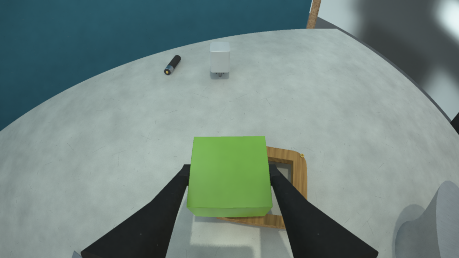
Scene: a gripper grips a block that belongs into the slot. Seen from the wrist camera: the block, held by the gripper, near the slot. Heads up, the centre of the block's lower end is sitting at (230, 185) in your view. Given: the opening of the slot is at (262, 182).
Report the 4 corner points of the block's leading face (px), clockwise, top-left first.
(200, 157), (259, 156), (264, 216), (196, 216)
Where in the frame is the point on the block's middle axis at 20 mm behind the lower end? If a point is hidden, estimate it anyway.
(229, 177)
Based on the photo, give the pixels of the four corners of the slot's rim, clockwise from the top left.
(237, 151), (293, 160), (291, 216), (225, 206)
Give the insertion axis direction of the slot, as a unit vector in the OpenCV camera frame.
[-0.03, 0.63, 0.77]
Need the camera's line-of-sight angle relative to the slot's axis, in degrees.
25
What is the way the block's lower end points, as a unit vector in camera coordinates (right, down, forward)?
[0.02, 0.60, 0.80]
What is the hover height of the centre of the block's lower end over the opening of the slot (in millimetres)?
3.7
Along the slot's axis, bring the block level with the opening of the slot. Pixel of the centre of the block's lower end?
(229, 187)
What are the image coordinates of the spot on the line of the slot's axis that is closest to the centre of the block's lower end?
(263, 181)
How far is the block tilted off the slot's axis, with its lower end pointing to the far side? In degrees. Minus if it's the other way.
+3
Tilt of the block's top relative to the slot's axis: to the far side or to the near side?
near side
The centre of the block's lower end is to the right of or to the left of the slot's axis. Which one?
left
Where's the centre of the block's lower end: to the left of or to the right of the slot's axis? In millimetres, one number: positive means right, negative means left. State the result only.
-27.7
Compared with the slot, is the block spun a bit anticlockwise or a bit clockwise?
anticlockwise
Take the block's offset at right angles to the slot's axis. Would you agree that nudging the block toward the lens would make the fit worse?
Yes
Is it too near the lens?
Yes
